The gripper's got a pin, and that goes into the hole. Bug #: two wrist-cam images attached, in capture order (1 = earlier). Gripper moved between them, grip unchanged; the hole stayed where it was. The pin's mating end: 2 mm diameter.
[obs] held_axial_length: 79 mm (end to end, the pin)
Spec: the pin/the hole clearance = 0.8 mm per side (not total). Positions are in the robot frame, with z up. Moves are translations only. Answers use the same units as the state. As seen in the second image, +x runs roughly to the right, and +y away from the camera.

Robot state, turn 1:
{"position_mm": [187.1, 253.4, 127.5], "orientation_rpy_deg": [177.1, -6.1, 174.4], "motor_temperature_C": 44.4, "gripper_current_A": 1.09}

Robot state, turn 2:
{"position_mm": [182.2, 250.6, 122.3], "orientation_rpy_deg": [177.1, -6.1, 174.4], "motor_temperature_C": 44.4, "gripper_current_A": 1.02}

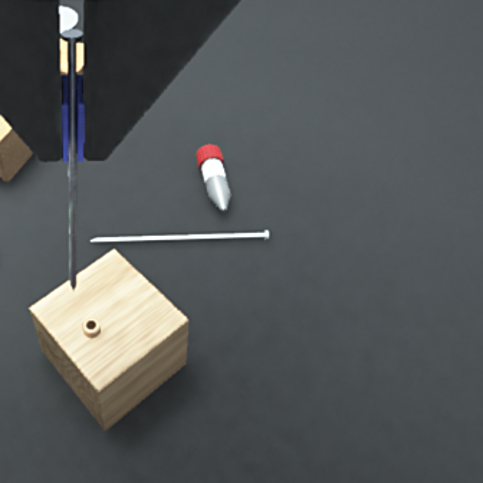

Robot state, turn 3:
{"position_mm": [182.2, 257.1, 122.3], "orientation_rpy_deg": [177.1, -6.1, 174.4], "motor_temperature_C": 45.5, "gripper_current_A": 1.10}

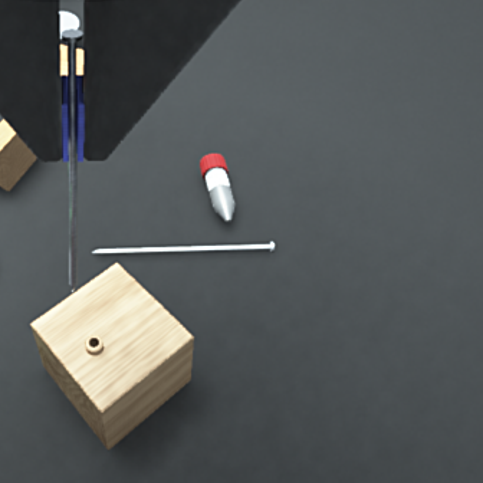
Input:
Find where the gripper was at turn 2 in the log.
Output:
[182.2, 250.6, 122.3]
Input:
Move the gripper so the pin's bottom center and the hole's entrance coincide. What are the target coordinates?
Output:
[185.5, 259.6, 86.5]
